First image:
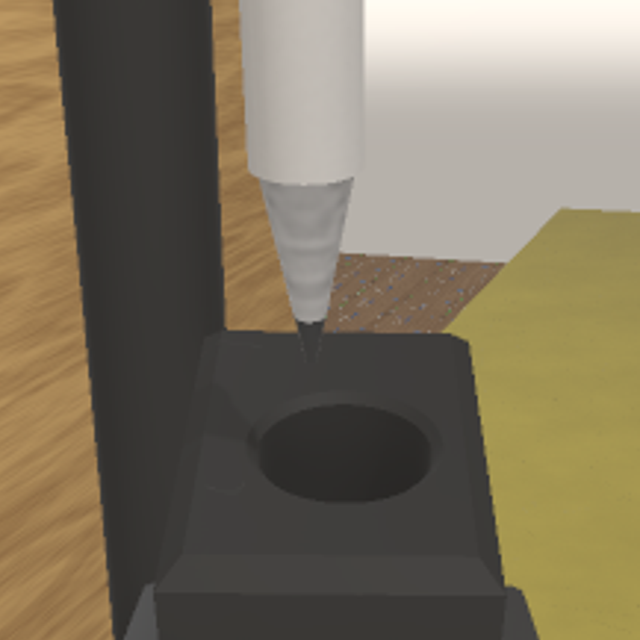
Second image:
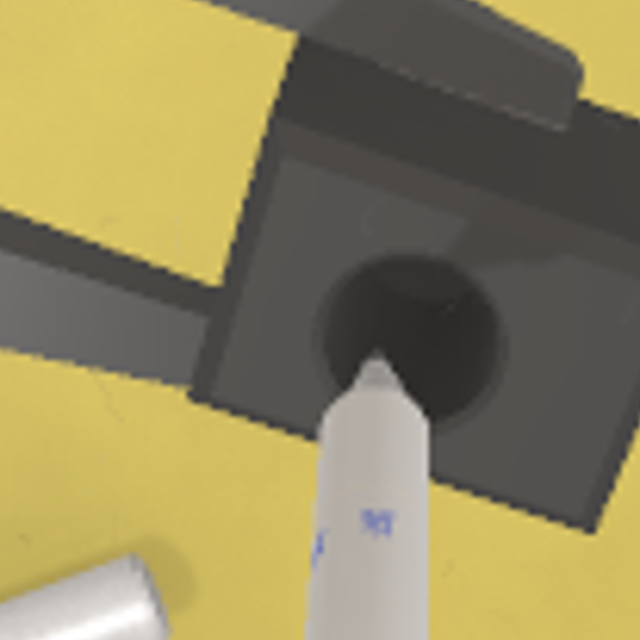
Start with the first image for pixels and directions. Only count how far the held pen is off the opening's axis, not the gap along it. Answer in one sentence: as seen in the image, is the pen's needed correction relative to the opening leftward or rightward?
Its needed correction is rightward.
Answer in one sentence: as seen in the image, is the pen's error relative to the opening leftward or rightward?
Its error is leftward.
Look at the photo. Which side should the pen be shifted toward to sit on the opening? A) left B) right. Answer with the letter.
B
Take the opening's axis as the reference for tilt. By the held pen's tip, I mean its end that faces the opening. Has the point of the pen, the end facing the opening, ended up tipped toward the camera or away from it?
Toward the camera
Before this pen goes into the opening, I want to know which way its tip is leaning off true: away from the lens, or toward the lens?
Toward the lens
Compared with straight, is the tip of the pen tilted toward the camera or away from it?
The tip is tilted 4° toward the camera.
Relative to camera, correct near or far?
Far
